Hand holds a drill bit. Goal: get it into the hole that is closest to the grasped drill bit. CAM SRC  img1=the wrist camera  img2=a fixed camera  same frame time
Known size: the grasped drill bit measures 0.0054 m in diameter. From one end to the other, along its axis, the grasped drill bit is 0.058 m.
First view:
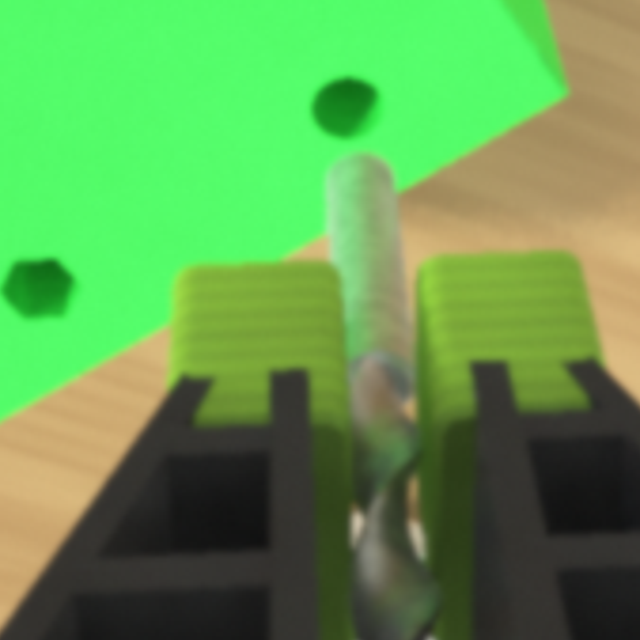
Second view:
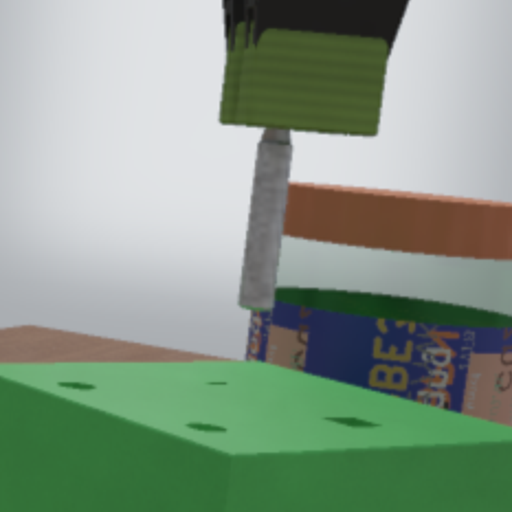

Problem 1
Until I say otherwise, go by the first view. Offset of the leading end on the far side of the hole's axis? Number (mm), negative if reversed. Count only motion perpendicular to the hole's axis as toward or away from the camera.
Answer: -5.1
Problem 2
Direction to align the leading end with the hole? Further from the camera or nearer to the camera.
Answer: Further
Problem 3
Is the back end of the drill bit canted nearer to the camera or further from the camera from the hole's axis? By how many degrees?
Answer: 0°
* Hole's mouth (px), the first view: (347, 108)
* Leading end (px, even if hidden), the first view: (360, 177)
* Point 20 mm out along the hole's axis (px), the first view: (357, 238)
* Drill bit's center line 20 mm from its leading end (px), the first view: (373, 334)
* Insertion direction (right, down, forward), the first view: [-0.07, -0.46, 0.89]
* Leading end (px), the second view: (254, 309)
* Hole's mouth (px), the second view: (206, 427)
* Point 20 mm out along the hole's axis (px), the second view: (221, 301)
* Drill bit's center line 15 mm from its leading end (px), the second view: (267, 212)
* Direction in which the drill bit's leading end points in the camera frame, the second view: [-0.09, 0.99, 0.14]
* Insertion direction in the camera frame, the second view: [-0.09, 0.99, 0.14]
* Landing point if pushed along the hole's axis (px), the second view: (239, 431)
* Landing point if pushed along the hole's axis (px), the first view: (350, 56)
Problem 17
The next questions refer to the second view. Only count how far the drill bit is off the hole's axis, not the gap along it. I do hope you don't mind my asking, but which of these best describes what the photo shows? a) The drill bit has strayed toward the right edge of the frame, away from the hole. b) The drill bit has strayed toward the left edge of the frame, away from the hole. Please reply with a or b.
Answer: a
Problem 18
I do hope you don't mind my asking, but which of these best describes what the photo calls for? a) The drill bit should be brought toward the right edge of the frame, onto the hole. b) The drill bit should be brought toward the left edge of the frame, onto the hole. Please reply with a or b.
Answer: b
